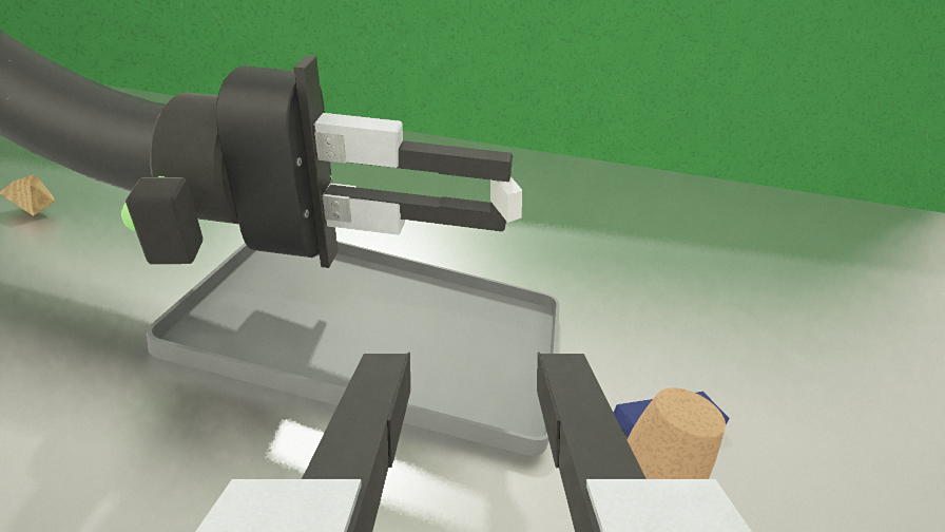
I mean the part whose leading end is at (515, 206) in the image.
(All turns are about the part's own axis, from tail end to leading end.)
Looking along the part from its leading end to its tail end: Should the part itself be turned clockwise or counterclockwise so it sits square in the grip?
Clockwise
